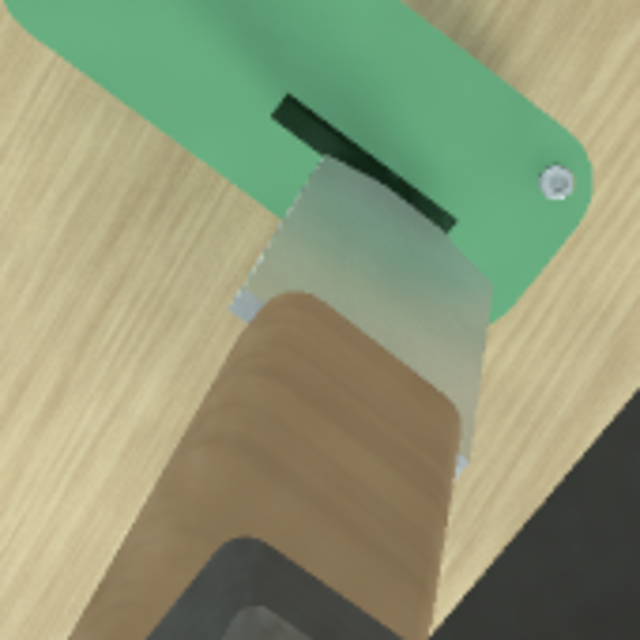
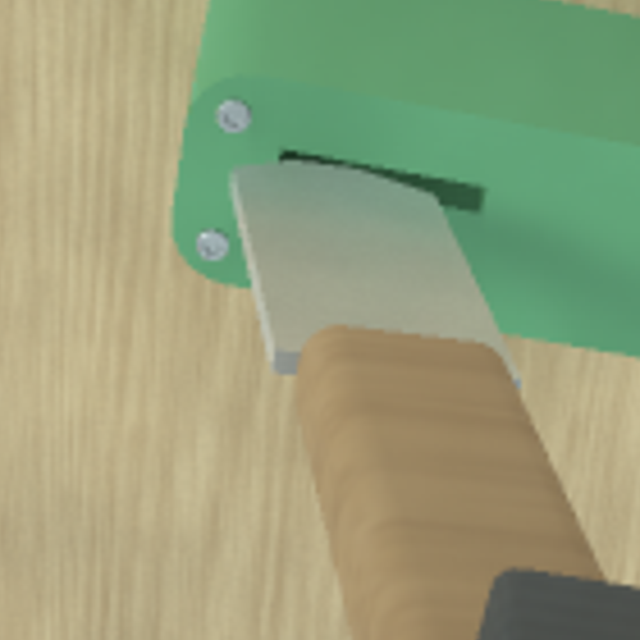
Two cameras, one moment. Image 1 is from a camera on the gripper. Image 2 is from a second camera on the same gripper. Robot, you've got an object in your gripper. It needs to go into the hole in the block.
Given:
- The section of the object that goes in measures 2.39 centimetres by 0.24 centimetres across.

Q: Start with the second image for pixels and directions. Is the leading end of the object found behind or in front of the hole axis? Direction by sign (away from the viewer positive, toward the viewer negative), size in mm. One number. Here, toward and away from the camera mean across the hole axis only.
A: -2
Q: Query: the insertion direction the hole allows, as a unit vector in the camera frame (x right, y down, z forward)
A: [0.00, -0.60, 0.80]
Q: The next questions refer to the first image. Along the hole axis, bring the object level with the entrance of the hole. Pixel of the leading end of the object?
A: (408, 209)
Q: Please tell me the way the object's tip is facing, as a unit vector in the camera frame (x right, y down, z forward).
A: [0.19, -0.31, 0.93]
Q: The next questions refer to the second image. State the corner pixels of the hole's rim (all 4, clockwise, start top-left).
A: (281, 149), (487, 187), (480, 213), (276, 175)
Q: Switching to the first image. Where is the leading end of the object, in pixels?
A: (409, 210)
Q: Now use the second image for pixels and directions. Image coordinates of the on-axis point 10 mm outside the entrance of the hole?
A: (381, 220)
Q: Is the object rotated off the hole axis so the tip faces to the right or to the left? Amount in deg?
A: left, 8 degrees
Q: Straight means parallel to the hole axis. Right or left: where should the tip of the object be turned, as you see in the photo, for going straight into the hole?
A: right
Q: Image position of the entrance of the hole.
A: (382, 181)
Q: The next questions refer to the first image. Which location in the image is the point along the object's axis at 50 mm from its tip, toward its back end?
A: (363, 342)
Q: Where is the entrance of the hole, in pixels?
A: (364, 169)
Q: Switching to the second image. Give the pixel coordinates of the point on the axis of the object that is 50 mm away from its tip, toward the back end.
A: (381, 328)
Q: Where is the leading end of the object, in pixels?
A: (325, 169)
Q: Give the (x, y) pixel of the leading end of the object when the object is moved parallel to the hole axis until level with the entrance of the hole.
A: (325, 165)
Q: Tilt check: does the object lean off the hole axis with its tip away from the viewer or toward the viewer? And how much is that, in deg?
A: away, 8 degrees
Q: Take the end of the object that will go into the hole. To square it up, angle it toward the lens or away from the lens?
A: Toward the lens
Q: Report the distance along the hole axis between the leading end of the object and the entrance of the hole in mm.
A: 1 mm
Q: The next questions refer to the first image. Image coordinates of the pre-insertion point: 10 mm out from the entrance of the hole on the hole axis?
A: (372, 183)
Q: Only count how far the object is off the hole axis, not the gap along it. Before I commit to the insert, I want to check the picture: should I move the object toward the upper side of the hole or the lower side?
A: Move it toward the upper side in the picture.
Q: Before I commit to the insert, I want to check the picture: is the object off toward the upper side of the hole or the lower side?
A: It's off toward the lower side in the picture.
